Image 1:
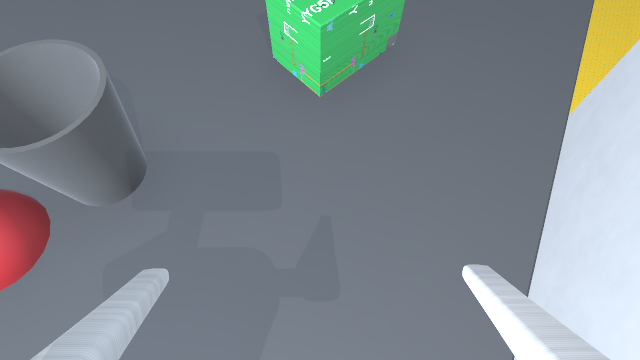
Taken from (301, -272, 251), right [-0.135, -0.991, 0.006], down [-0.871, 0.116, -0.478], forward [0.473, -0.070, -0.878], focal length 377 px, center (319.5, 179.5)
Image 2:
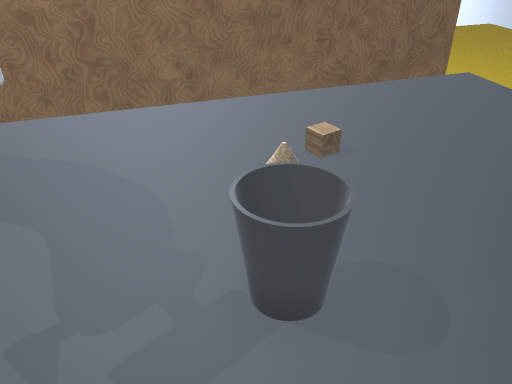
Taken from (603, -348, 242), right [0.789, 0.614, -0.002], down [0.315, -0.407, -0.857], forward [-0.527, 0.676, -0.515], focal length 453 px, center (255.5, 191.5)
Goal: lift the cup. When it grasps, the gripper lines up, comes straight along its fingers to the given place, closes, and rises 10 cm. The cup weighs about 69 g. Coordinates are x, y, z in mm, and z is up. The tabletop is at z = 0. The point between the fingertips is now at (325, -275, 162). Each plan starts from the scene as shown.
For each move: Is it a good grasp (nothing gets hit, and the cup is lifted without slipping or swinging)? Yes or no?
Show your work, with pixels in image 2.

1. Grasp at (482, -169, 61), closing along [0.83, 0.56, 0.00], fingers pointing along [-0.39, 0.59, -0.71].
Open fingertips: (223, 261) and (336, 266)
Their height above the table: 61 mm
Way in: clear.
Between the pads: nothing. They close 1 mm to the side of it.
Answer: No

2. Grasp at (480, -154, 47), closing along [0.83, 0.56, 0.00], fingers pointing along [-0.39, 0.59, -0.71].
Open fingertips: (236, 265) and (343, 270)
Their height above the table: 47 mm
Way in: clear.
The fingers overlap it by 17 mm from their tips.
They meet a corner or a slope.
That's too steep for friction to hold.
Answer: No
